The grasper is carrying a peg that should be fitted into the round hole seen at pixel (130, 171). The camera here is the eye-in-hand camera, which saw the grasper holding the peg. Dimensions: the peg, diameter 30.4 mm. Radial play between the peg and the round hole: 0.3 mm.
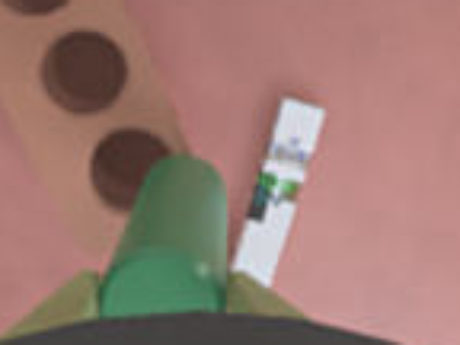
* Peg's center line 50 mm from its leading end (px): (175, 236)
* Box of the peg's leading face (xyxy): [148, 158, 220, 227]
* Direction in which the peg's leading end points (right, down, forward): [0.08, -0.38, 0.92]
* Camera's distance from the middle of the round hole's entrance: 25.9 cm
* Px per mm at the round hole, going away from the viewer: 2.7

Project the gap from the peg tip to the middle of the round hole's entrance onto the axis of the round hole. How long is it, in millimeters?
Can't tell exactly from nearly end-on: probably 0 to 25 mm. A side view would settle it.
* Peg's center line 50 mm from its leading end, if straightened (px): (192, 239)
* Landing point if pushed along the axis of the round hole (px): (184, 192)

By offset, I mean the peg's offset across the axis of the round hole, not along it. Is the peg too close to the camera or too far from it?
Too far

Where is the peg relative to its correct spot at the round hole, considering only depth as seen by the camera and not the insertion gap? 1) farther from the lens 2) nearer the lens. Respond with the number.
1

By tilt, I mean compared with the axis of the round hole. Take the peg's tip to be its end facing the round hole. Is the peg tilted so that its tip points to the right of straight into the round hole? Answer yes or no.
yes

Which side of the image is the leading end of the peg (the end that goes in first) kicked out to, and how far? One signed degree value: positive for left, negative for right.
-6°
